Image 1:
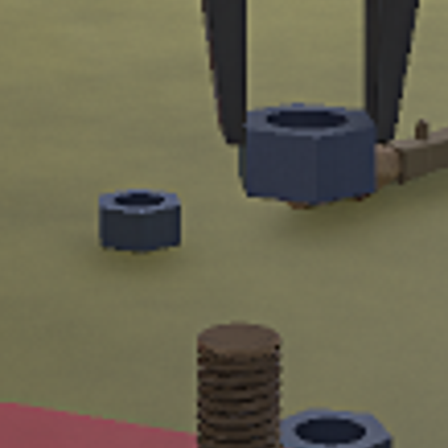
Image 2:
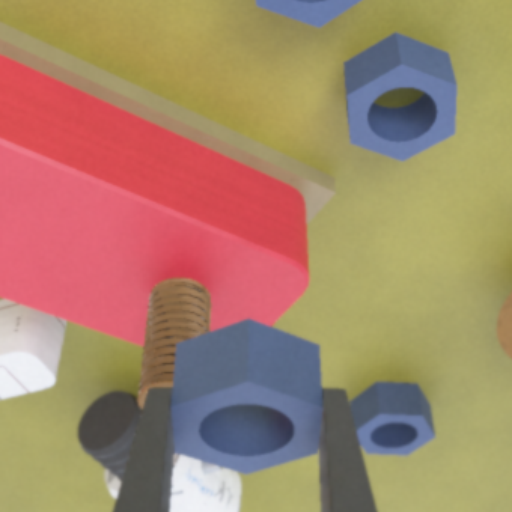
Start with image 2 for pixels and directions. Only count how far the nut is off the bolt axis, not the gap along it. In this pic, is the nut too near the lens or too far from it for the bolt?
Too near
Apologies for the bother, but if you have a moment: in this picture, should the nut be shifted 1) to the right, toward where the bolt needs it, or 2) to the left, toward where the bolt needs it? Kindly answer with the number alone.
2
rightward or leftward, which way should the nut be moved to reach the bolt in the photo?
leftward
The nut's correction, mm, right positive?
-11.3 mm
